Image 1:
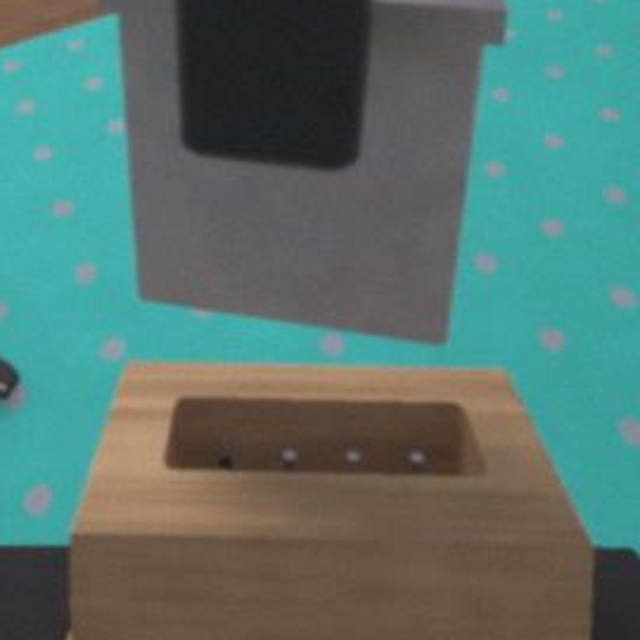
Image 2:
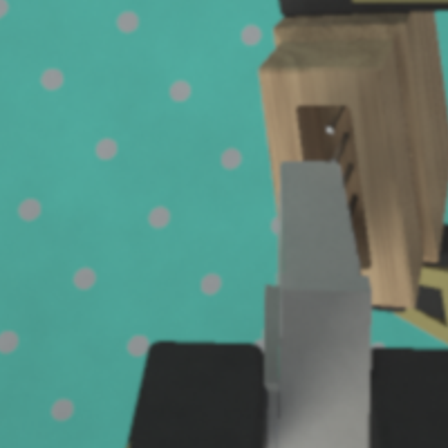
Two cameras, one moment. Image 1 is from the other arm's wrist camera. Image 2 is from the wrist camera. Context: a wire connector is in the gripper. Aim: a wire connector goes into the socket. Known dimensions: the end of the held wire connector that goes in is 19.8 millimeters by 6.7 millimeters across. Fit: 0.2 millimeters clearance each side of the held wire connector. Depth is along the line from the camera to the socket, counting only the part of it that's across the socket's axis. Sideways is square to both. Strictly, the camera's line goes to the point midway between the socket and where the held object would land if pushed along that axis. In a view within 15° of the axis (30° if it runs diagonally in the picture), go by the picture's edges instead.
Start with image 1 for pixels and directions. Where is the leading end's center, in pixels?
(293, 285)
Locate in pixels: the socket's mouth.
(321, 433)
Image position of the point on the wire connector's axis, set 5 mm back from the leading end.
(295, 225)
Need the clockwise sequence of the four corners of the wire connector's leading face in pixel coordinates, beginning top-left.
(165, 231), (443, 268), (447, 351), (134, 303)
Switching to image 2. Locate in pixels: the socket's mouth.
(333, 186)
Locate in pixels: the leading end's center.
(307, 249)
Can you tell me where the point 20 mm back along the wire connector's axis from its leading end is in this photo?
(320, 394)
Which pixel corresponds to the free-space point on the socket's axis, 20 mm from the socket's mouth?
(286, 296)
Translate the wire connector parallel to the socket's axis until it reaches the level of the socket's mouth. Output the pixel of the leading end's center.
(328, 202)
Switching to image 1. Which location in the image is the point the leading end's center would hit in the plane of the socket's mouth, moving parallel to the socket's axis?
(291, 423)
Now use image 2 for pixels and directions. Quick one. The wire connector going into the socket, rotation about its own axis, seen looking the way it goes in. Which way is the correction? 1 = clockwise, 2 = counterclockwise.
2
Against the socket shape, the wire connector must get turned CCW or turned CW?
CCW
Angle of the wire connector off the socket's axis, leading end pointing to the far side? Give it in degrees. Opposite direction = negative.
+9
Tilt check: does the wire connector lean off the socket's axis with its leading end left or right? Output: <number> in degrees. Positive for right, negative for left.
-16
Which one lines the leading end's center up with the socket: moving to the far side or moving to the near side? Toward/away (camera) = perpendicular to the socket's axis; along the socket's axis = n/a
Near side
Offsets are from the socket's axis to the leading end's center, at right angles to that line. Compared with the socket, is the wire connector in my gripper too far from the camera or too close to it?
It's too far from the camera.
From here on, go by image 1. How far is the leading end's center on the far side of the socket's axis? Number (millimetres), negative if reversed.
+1
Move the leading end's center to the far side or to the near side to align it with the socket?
Near side
